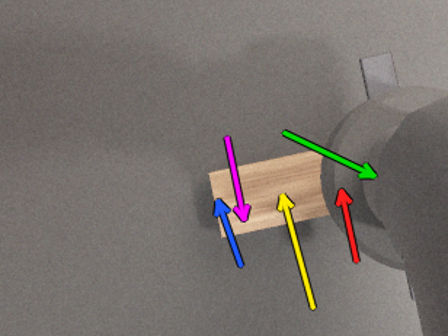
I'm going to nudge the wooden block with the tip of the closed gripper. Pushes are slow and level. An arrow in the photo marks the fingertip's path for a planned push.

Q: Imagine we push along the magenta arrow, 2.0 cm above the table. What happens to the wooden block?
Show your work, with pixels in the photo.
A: The push goes from (227, 138) to (244, 218).
In the photo, it goes mostly down.
The center of mass is at (281, 189).
The push's line passes left of the center of mass.
Pushing down, left of the center of mass, turns it counterclockwise.
Answer: It slides, and turns counterclockwise by about 40° (seen from above).
